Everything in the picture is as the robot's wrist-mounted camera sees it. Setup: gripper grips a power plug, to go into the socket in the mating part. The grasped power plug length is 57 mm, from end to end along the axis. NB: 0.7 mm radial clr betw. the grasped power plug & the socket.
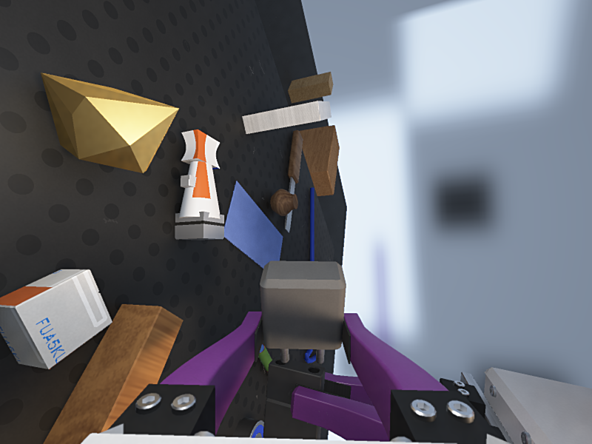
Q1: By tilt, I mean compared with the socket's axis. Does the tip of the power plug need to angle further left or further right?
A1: Further left
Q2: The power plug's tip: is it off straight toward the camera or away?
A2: Away, by 23.8°.
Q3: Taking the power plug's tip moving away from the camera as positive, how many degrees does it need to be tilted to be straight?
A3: -23.8°
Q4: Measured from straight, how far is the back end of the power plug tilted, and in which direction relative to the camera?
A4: 23.8°, toward the camera
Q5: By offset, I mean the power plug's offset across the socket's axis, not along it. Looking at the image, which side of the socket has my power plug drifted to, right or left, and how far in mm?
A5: Right, 2.6 mm
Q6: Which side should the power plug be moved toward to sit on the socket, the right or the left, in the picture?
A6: left
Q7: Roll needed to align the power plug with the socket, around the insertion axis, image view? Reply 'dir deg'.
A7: cw 17.3
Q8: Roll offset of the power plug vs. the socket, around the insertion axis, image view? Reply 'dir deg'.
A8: ccw 17.3
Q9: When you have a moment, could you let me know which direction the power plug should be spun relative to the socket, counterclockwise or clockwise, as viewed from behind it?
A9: Clockwise
